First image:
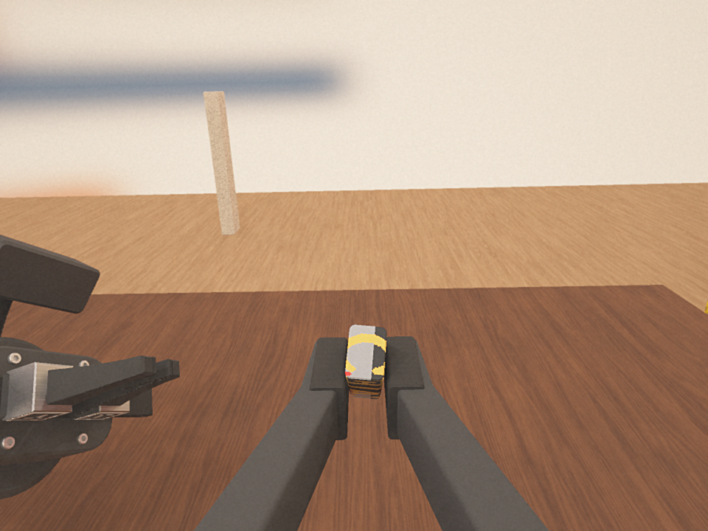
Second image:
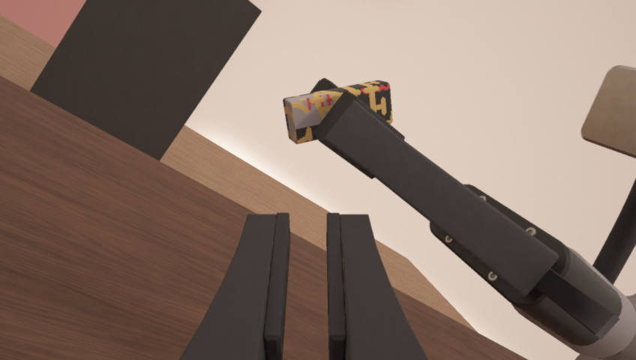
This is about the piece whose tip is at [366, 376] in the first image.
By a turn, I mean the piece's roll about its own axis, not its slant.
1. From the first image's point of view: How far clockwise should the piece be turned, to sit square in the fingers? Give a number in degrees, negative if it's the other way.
-6
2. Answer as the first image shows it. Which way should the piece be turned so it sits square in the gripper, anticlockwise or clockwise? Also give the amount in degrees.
Anticlockwise, 6°
